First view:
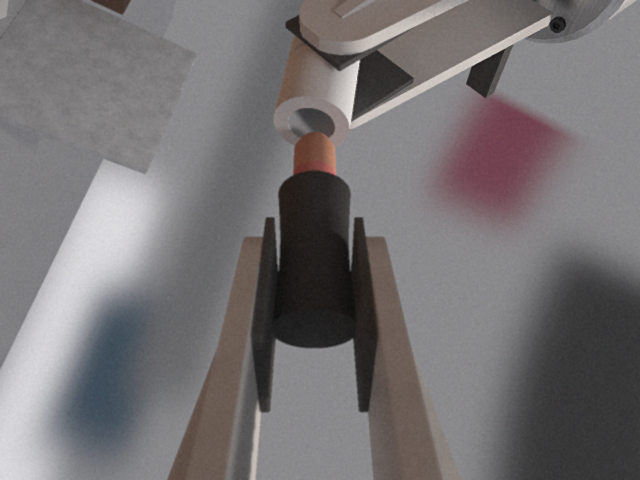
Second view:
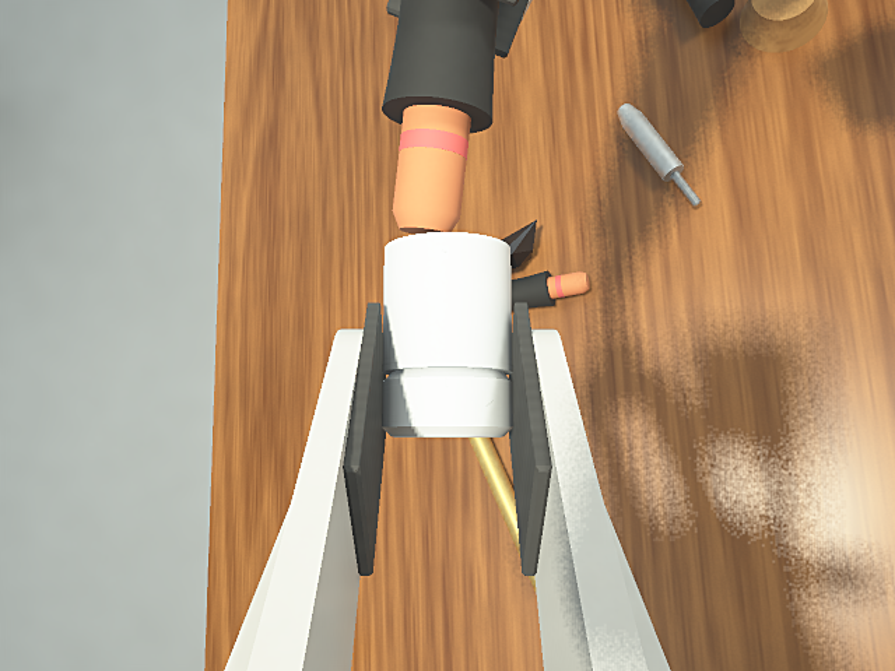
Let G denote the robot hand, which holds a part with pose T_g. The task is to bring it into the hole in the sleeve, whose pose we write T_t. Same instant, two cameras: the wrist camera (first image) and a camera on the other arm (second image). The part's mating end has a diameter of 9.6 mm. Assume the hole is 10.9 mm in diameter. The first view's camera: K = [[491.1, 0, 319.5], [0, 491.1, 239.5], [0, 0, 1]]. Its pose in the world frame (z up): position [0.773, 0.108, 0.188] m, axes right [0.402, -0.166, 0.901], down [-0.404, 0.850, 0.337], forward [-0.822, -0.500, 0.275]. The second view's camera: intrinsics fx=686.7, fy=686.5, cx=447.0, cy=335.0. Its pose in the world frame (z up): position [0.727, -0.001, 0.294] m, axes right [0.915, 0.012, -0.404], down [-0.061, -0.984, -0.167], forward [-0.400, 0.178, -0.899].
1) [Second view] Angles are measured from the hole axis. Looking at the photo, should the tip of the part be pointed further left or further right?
It should be pointed further right.
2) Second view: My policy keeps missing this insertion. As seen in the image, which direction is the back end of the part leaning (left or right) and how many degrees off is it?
Right, 6 degrees
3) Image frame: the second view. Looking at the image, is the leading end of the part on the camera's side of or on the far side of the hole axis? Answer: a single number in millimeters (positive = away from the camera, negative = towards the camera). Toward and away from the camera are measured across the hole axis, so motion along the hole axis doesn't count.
-1.0
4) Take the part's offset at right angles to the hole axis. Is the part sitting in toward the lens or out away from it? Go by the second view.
in
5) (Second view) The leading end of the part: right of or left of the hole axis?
left
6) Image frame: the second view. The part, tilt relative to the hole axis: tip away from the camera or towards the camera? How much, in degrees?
away, 8 degrees
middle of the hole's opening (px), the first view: (311, 125)
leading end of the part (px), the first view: (314, 143)
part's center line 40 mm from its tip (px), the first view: (314, 290)
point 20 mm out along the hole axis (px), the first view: (297, 195)
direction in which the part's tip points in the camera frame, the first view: [-0.01, -0.81, 0.59]
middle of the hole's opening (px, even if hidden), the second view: (447, 250)
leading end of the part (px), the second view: (424, 232)
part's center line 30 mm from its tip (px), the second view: (448, 21)
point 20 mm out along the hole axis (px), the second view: (447, 118)
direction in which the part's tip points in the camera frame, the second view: [-0.11, 0.99, -0.01]
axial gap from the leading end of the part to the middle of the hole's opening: 2.4 mm
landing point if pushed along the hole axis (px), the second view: (424, 248)
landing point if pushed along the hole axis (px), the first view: (315, 135)
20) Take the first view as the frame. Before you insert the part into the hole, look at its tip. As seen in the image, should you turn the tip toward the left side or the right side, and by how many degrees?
The right side, 7 degrees
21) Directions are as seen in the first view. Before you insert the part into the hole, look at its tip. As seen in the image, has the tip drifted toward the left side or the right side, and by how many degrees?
The left side, 7 degrees
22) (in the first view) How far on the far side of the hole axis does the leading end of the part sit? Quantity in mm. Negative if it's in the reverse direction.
+3.1
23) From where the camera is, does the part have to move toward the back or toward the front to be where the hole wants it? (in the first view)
front
